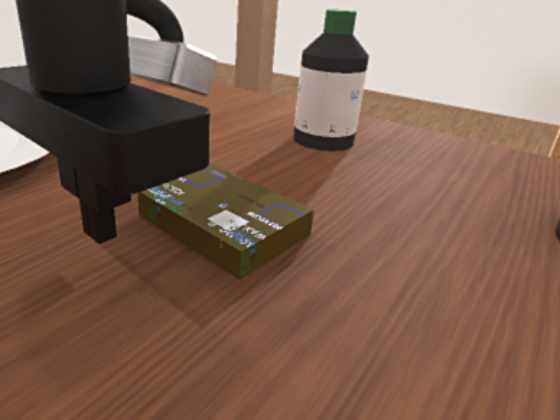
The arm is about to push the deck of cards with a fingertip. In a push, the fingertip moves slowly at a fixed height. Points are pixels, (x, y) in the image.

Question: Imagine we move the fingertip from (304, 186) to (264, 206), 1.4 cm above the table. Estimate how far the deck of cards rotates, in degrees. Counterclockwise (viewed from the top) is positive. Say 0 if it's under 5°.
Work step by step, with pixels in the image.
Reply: In the image, it goes mostly left.
The center of mass is at (223, 212). Projected to the push's height, it's at (223, 206).
The push's line passes below the center of mass.
Pushing left, below the center of mass, turns it clockwise.
Answer: -8
